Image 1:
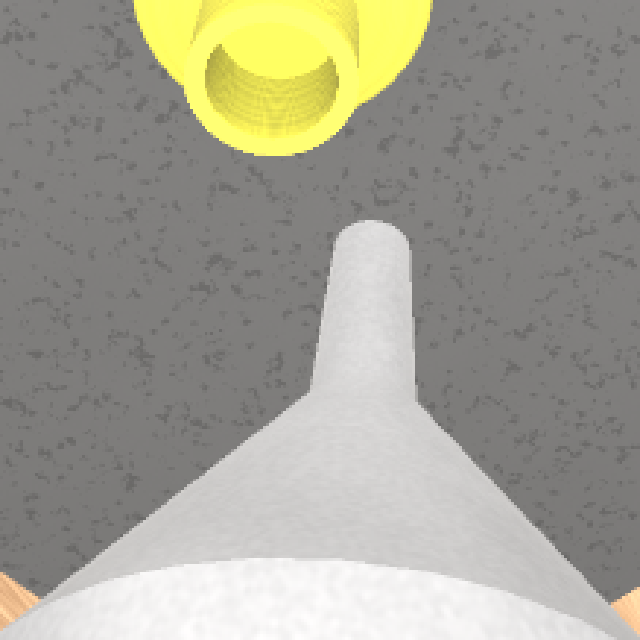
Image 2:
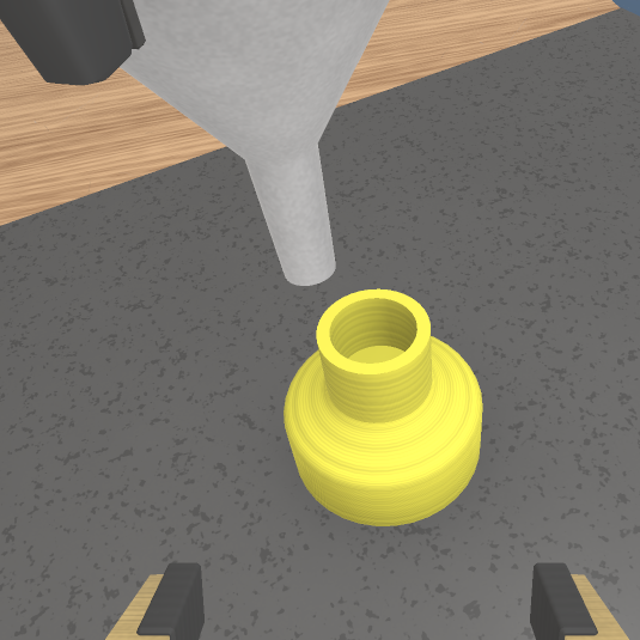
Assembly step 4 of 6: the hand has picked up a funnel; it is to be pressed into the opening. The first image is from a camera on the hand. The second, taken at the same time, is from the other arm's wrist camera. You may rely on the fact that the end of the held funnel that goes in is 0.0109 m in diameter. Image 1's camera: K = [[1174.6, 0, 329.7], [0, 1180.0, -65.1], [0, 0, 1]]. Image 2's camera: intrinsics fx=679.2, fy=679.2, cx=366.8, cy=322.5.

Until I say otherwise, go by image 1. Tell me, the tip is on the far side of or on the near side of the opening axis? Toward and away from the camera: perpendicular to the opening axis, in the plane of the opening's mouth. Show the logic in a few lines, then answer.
Image 1: tip at [372, 249], opening at [271, 82]
Image 2: tip at [310, 269], opening at [373, 329]
Let g be the gap along the axis, d the offset away from image 1's camera, and s the offset to the right in image 1
s ≈ 13.6 mm
In image 1 it looks 17.7 mm out along the axis: 0.53 g + 0.85 d - 0.07 s = 17.7
In image 2 it looks -9.3 mm across the axis (right is positive): -0.92 d - 0.39 s = -9.3
Solving: g = 28.2 mm, d = 4.3 mm
Final answer: Far side
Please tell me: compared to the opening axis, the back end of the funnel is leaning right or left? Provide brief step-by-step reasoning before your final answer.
Tip at [372, 249]
30 mm back along its center line: [357, 476]
If it were straight, that would be at [376, 463]
The difference has a component of 18.1 px left
At about 10.73 px/mm, that's 18.1 / 10.73 = 1.7 mm
Its back end leans asin(1.7 / 30) = 3° that way, so its tip points right
Final answer: Left
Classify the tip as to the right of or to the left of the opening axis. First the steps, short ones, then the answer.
Tip at [372, 249], opening at [271, 82]
Gap along the axis ≈ 28.6 mm
Pushed straight in, it lands at [369, 113]
Its miss has a component of 99.3 px right
Scale that way ≈ 7.28 px/mm
Offset = 99.3 / 7.28 = 13.6 mm
Final answer: Right
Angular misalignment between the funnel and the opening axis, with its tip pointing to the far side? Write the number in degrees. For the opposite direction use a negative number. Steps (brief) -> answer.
If it were straight, the funnel would be seen about 39° from end-on
It's seen about 43° from end-on
Its back end leans 43 - 39 = 4° to the far side, so its tip points to the near side
Final answer: -4
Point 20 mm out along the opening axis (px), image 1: [260, 169]
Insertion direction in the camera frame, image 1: [0.02, -0.41, 0.91]
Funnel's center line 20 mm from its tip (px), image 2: [284, 163]
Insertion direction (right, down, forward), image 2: [0.09, 0.68, 0.73]
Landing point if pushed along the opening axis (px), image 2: [331, 375]
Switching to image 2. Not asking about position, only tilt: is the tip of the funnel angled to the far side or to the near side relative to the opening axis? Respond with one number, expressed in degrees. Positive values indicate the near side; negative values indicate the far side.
5
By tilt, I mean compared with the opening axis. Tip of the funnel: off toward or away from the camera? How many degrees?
Toward, 5°
